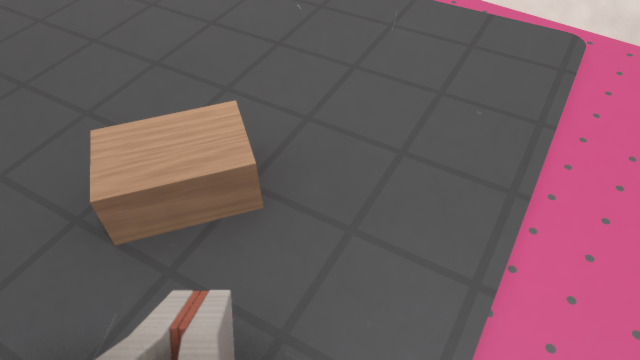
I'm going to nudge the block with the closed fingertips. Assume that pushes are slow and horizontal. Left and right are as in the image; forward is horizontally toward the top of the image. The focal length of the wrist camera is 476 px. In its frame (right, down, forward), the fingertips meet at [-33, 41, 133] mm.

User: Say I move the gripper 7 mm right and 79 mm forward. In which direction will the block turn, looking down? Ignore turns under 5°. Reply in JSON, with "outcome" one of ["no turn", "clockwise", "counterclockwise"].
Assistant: {"outcome": "counterclockwise"}

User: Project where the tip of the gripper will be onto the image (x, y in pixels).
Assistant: [253, 136]

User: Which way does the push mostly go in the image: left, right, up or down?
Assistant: up

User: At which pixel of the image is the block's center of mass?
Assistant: [178, 169]
